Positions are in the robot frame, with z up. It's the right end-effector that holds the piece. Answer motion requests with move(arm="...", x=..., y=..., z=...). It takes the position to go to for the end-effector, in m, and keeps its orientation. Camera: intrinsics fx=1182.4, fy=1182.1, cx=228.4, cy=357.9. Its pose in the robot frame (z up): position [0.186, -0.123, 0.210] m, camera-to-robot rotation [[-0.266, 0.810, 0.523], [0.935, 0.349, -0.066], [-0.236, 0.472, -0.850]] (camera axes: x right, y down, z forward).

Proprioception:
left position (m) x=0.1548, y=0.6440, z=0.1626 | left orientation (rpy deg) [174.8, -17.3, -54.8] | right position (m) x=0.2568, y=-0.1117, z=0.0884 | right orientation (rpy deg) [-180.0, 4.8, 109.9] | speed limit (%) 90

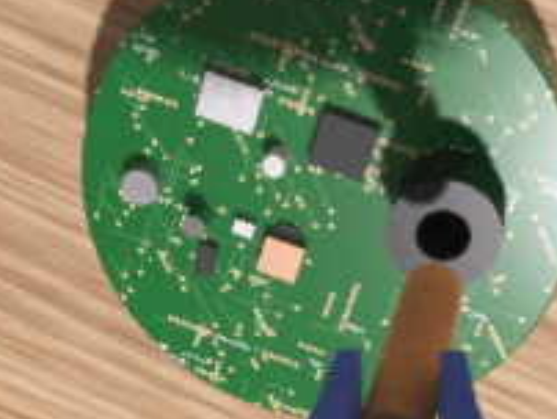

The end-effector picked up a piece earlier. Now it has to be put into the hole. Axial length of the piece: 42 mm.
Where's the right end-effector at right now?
x=0.2568, y=-0.1117, z=0.0884
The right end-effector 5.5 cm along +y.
move(arm="right", x=0.2568, y=-0.0567, z=0.0884)
